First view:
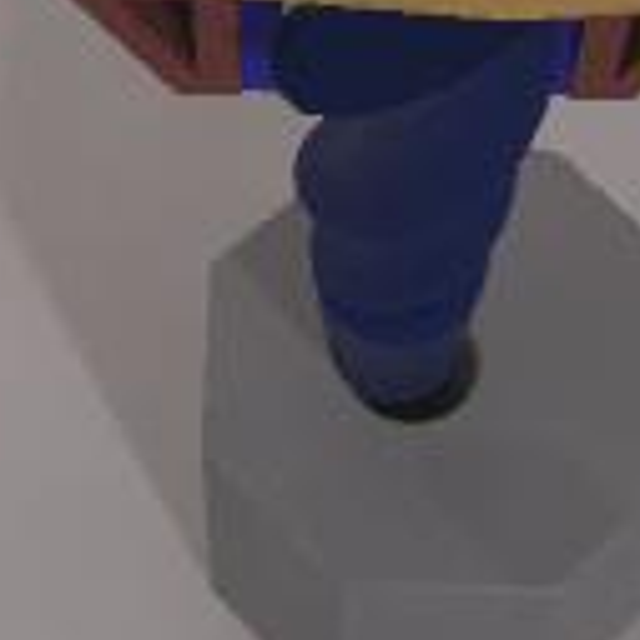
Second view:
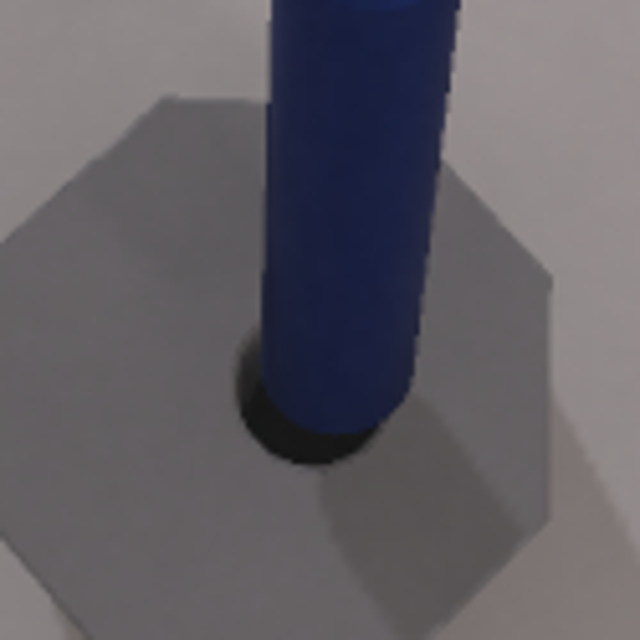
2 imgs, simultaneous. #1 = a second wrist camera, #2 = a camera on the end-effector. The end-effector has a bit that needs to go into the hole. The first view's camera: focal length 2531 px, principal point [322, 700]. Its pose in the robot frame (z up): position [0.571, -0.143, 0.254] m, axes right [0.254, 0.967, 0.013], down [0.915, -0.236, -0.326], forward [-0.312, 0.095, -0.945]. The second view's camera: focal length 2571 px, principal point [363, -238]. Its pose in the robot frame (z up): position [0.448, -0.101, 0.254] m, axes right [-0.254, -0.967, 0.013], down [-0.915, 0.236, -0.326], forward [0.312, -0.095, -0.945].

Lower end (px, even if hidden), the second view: [336, 369]
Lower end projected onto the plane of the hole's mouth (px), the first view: [391, 365]
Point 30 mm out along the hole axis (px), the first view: [428, 198]
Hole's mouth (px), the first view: [412, 359]
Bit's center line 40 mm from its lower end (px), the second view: [358, 89]
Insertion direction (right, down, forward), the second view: [-0.01, 0.33, 0.95]
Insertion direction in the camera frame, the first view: [-0.01, 0.33, 0.95]
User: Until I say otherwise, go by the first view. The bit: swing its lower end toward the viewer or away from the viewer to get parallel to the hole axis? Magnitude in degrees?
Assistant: Toward, 22°
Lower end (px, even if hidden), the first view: [394, 338]
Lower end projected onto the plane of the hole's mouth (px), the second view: [336, 377]
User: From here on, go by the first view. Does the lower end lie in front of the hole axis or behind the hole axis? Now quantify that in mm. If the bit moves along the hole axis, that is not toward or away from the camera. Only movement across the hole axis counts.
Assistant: In front, 0.8 mm
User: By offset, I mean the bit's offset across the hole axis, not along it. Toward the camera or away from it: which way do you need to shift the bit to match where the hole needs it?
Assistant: Away
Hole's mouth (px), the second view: [312, 385]
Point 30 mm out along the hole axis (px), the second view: [310, 343]
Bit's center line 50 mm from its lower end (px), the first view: [398, 272]
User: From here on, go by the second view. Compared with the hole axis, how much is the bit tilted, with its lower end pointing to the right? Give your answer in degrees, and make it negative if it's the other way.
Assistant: -2
